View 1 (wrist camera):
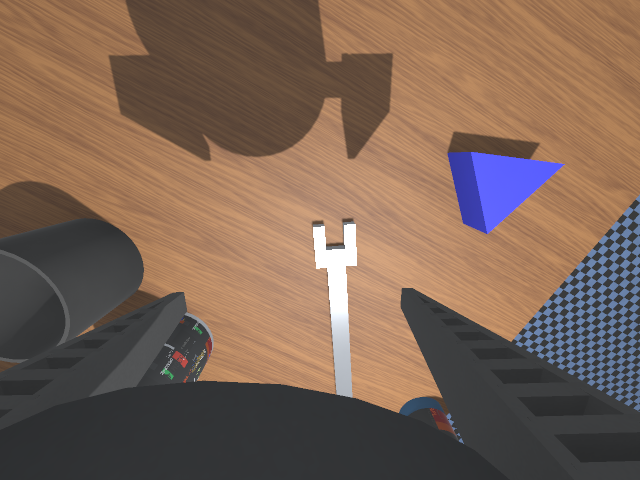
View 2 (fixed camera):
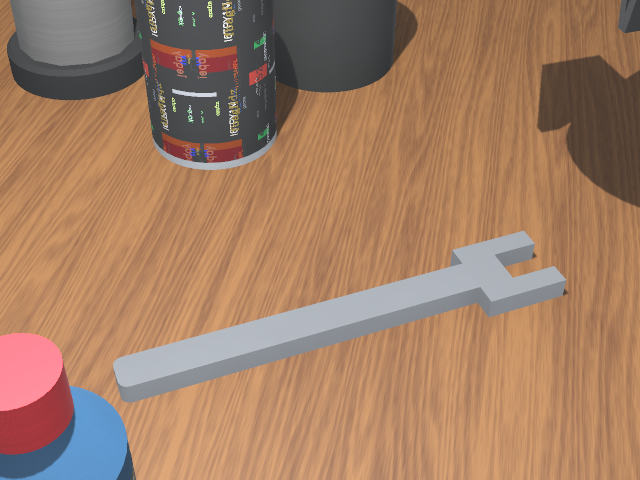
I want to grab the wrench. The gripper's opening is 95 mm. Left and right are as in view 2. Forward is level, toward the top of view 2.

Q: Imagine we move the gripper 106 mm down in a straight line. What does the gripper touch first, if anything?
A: Nothing
